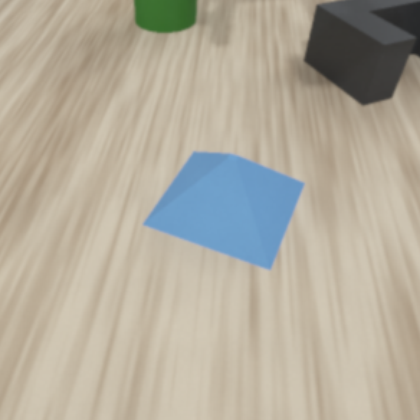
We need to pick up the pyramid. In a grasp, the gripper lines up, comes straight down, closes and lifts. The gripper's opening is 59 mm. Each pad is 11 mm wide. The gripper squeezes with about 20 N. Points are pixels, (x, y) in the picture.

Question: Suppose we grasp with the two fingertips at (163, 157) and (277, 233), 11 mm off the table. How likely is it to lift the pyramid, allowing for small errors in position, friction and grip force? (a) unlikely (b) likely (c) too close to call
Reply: a
